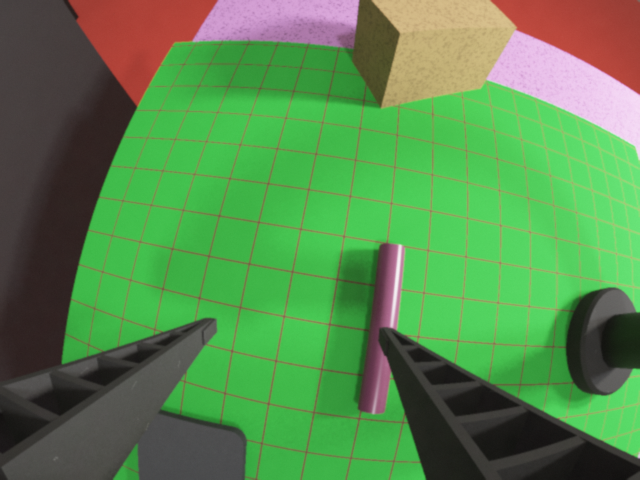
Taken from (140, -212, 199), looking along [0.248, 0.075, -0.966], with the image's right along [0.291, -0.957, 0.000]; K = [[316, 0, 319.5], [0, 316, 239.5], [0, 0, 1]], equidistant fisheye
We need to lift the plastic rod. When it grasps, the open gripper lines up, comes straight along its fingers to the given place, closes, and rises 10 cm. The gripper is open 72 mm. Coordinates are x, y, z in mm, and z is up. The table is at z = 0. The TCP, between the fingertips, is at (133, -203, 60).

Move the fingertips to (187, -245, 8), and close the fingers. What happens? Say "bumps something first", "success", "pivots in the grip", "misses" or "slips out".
success

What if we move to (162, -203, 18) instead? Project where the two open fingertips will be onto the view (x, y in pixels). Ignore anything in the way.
(255, 278) and (378, 283)

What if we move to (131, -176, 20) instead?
(197, 311) and (319, 321)
